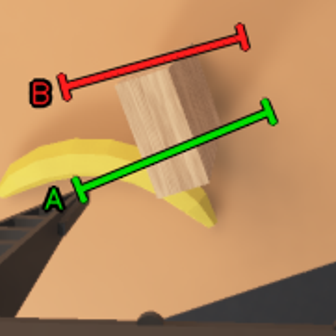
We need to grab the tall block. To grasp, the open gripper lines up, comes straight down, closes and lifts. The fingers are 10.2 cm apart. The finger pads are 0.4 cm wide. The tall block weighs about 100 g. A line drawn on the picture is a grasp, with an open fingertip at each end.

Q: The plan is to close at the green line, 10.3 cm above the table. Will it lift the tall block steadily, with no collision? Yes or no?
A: No
